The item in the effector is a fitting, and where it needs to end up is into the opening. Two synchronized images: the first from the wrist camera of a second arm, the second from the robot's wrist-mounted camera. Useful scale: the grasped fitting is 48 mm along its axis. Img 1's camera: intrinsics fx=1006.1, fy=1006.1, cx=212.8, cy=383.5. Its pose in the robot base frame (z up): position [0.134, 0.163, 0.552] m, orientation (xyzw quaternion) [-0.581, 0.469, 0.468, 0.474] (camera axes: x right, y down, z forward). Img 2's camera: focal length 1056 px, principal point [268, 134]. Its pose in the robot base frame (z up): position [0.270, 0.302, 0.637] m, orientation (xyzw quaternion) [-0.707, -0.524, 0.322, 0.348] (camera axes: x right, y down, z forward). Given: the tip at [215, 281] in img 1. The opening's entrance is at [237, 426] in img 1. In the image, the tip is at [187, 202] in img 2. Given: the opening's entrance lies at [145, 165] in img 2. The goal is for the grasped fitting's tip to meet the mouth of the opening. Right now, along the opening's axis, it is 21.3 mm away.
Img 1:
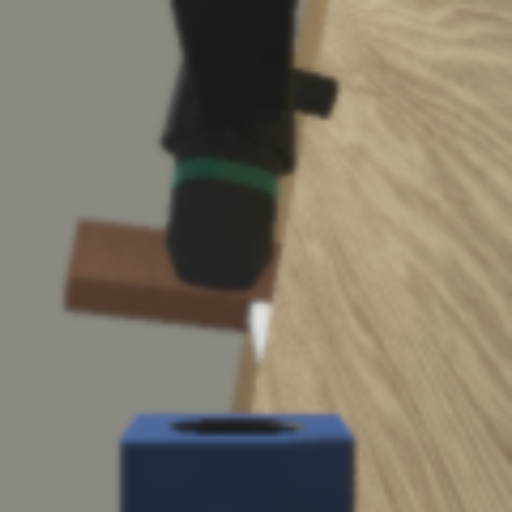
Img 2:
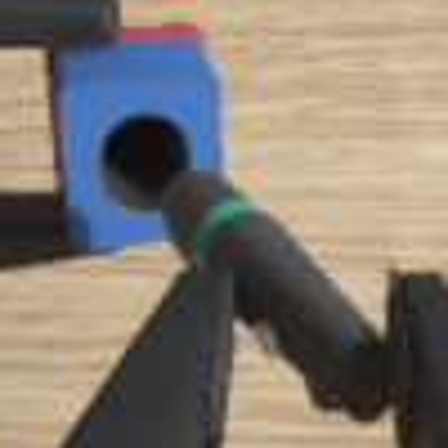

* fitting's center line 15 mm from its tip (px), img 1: [225, 188]
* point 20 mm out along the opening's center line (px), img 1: [237, 290]
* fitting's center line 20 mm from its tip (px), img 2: [254, 268]
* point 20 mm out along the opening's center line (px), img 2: [160, 219]
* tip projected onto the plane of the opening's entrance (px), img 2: [168, 146]
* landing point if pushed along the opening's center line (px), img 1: [215, 422]
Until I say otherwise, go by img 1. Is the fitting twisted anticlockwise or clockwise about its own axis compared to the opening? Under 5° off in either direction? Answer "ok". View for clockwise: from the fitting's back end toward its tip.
anticlockwise
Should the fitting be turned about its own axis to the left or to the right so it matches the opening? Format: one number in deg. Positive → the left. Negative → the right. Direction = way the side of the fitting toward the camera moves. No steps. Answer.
17
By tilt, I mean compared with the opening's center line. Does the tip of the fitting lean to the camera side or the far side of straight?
It leans to the camera side, by 20°.
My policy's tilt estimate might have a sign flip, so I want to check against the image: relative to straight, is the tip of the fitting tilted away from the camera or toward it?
The tip is tilted toward the camera.
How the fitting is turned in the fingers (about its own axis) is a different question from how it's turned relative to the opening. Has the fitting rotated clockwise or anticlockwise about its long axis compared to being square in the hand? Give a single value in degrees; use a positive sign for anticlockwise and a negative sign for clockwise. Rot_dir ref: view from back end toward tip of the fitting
14
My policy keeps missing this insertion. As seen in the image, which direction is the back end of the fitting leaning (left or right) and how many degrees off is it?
Right, 6 degrees
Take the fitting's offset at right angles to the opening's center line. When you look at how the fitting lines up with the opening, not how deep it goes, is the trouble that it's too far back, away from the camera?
Yes
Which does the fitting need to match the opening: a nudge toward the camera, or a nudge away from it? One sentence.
It needs a nudge toward the camera.
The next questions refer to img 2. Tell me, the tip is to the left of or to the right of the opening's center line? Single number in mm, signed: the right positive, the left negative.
5
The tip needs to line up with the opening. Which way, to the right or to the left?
left
